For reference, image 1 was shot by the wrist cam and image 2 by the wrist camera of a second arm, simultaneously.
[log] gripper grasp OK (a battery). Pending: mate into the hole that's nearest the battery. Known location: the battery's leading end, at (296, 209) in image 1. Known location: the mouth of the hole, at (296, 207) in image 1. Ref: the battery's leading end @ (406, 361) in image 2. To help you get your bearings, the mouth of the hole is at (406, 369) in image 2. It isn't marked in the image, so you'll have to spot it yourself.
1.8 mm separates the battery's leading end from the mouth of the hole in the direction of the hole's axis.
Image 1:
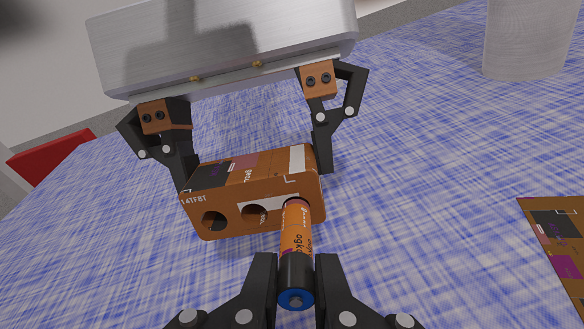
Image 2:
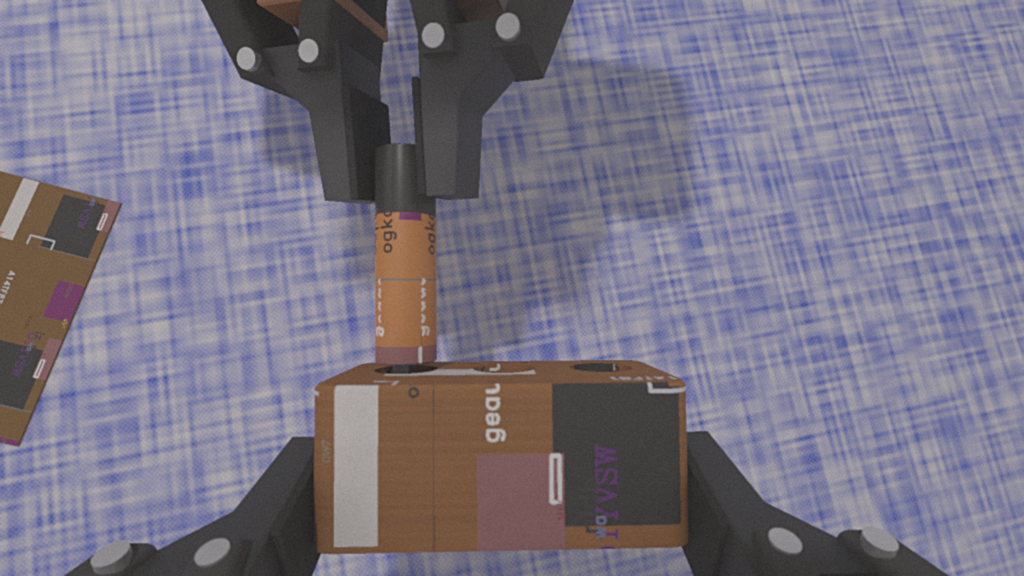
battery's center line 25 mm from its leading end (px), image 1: (296, 246)
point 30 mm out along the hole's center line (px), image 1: (295, 252)
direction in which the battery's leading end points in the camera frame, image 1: [0.02, -0.49, 0.87]
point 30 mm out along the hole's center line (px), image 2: (406, 243)
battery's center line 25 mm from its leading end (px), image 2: (406, 256)
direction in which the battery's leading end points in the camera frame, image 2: [0.01, 1.00, -0.03]
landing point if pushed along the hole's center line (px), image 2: (406, 369)
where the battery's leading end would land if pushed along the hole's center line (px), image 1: (296, 207)
